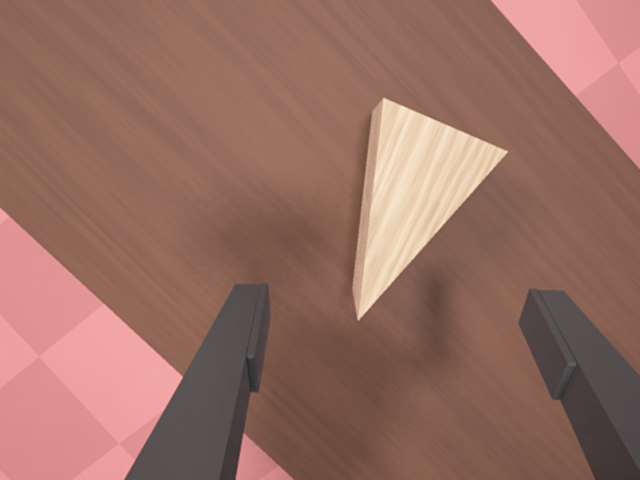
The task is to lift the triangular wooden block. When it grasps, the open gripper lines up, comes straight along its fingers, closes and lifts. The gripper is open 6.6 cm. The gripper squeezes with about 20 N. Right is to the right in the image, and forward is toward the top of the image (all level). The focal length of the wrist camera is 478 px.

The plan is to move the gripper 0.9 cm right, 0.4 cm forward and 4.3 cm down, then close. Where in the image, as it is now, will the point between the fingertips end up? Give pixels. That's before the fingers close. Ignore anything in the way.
(404, 254)

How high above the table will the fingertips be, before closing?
4.4 cm

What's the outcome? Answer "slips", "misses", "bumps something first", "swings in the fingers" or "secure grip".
slips
